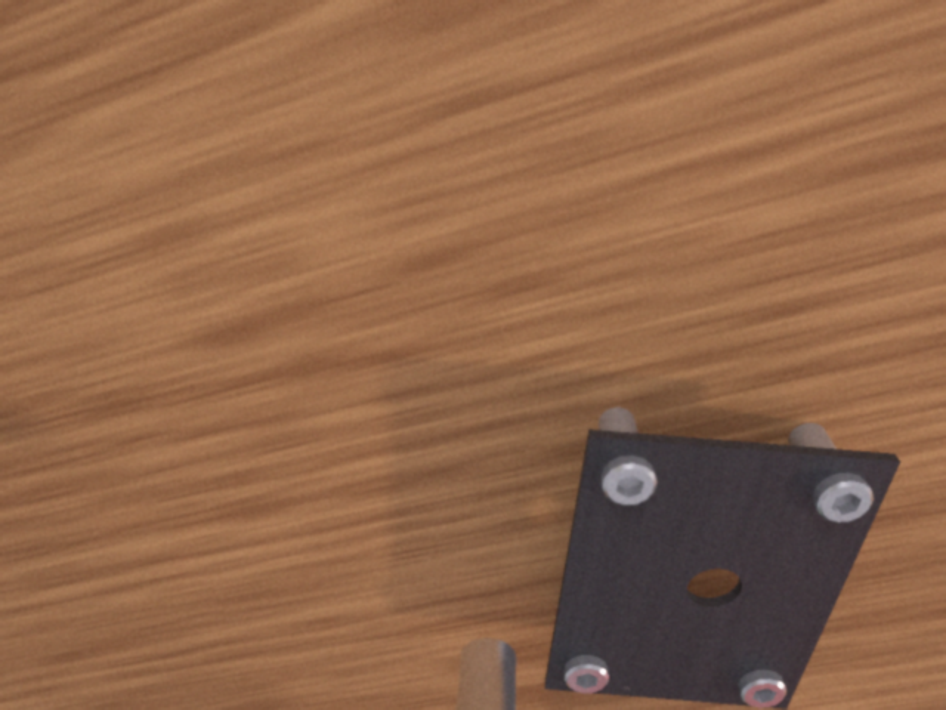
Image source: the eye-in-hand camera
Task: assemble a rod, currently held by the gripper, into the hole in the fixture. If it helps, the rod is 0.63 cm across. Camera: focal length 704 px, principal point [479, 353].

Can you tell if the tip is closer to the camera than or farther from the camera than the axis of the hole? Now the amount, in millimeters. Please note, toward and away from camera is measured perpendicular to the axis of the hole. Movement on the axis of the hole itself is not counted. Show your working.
Tip at [488, 654], hole at [714, 588]
Gap along the axis ≈ 16.8 mm
Pushed straight in, it lands at [492, 544]
Its miss has a component of 65.1 px closer to the camera
Scale that way ≈ 5.35 px/mm
Offset = 65.1 / 5.35 = 12.2 mm
Answer: 12.2 mm closer

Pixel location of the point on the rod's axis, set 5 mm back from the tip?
[486, 695]

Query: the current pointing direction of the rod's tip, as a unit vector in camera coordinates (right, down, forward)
[0.05, -0.50, 0.87]

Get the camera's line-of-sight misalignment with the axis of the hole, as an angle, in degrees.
50

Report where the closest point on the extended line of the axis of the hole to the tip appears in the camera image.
[749, 702]

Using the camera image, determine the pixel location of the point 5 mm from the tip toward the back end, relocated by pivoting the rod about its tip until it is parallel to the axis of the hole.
[486, 695]
